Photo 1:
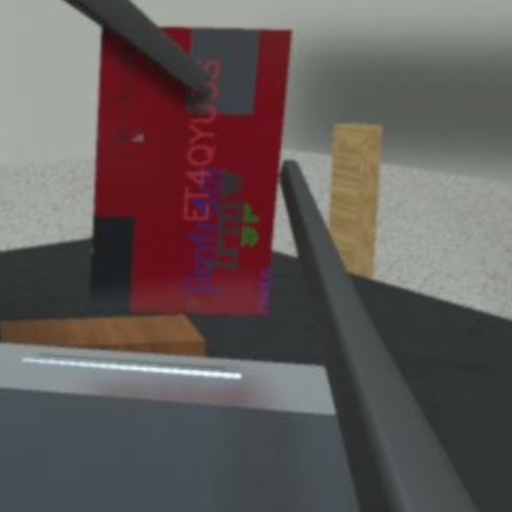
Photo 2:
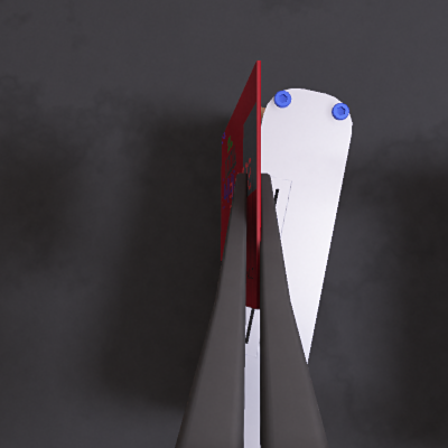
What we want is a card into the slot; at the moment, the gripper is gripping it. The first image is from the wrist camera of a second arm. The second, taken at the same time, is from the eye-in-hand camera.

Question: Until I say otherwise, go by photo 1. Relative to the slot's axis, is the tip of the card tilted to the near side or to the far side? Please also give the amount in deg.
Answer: 4° to the far side
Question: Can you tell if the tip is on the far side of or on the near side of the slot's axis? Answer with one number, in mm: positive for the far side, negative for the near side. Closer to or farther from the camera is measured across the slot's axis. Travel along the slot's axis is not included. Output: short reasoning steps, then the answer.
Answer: Tip at (177, 312), slot at (130, 361)
Gap along the axis ≈ 9.8 mm
Pushed straight in, it lands at (176, 343)
Its miss has a component of 20.2 px to the far side
Scale that way ≈ 1.24 px/mm
Offset = 20.2 / 1.24 = 16.3 mm
Final answer: +16.3
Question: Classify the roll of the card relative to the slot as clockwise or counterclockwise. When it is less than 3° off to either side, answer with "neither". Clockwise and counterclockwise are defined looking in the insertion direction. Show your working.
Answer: Across its tip, its midline runs from (93, 310) to (261, 314)
Matched to the slot, that would run from (94, 304) to (263, 321)
So it's rolled about 11° counterclockwise
Final answer: Counterclockwise
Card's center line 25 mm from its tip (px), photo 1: (182, 234)
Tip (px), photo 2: (222, 217)
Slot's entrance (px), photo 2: (262, 265)
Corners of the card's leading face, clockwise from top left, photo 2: (221, 141), (224, 142), (223, 295), (220, 295)
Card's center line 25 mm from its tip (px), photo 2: (229, 209)
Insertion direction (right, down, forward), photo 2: [-0.04, 0.12, 0.99]
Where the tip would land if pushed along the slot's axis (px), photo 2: (221, 219)
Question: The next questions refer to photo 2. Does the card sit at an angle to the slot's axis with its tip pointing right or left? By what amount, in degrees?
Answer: 4° left
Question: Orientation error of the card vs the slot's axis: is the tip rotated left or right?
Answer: Left
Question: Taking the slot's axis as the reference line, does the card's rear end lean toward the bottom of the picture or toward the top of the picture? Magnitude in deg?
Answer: 2° up
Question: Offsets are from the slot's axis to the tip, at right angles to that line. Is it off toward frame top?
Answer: Yes
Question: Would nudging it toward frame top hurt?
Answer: Yes
